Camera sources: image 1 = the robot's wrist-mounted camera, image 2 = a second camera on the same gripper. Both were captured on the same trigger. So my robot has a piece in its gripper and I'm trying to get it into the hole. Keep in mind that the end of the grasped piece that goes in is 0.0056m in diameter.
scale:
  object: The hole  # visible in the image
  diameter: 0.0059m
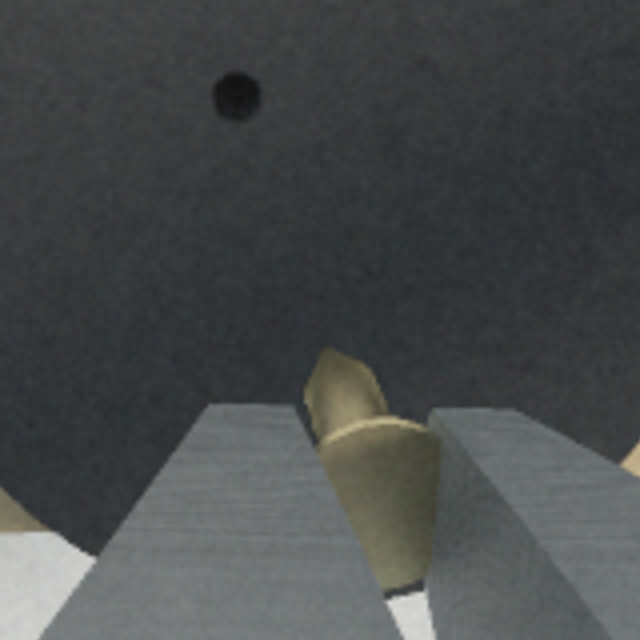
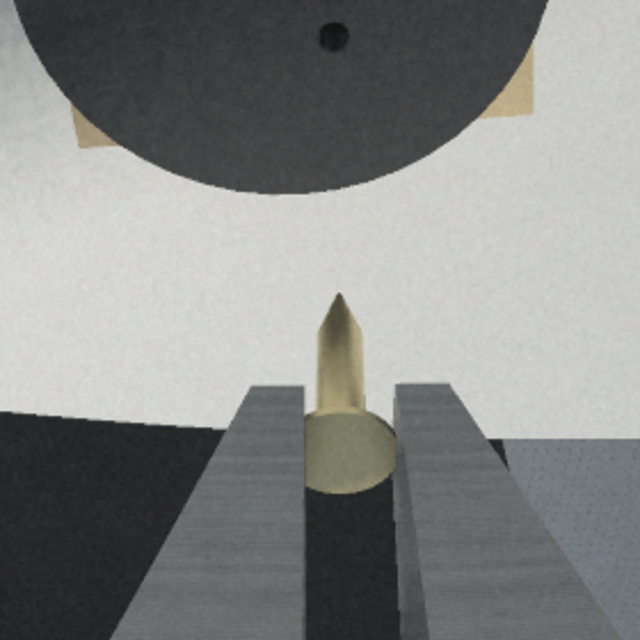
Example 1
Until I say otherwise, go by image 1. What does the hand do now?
Shift the piece 0.1 cm left. Then slide it straight in.
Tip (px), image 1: [327, 352]
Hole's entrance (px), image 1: [237, 97]
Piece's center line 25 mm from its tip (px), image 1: [374, 486]
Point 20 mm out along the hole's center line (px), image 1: [250, 141]
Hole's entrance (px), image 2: [334, 37]
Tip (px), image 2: [339, 295]
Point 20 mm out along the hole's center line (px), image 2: [336, 81]
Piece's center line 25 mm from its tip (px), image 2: [340, 431]
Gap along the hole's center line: 8.3 cm
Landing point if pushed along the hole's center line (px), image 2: [328, 36]
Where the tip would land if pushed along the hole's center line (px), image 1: [246, 99]
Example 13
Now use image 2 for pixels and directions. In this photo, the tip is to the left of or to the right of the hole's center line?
Left
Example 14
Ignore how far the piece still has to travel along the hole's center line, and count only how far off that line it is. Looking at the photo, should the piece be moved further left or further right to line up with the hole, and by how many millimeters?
Further right, 1 mm
